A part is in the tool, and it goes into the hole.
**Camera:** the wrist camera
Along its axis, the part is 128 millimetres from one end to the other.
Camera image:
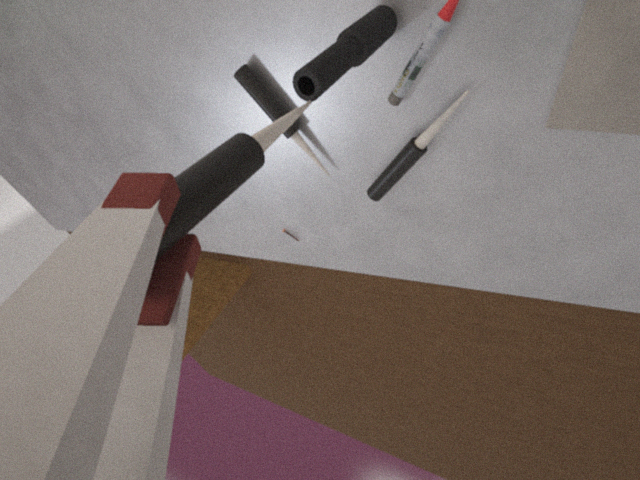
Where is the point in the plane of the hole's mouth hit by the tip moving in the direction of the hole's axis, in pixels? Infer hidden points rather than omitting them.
(311, 101)
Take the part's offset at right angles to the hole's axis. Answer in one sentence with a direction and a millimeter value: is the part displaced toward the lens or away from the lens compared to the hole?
It is displaced 3.0 mm away from the lens.
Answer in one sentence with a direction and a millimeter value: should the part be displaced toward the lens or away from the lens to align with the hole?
It should be displaced 3.0 mm toward the lens.
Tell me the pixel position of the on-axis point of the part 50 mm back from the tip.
(254, 146)
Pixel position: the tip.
(310, 102)
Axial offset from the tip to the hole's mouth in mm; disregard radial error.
1.3 mm
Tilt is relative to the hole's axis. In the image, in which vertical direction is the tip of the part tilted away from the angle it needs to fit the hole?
Down
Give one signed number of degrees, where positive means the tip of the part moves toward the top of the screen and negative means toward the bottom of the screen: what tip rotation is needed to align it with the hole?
2
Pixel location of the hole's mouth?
(306, 86)
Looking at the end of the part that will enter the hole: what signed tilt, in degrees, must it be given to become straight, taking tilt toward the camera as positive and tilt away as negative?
2°
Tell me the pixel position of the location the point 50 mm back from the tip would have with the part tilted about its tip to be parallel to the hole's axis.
(255, 151)
